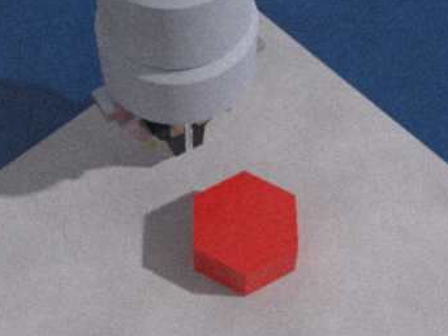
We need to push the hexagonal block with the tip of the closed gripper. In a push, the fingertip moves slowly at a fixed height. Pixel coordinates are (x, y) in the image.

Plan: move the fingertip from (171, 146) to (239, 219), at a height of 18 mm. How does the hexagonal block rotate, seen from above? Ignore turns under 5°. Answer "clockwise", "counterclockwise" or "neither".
neither
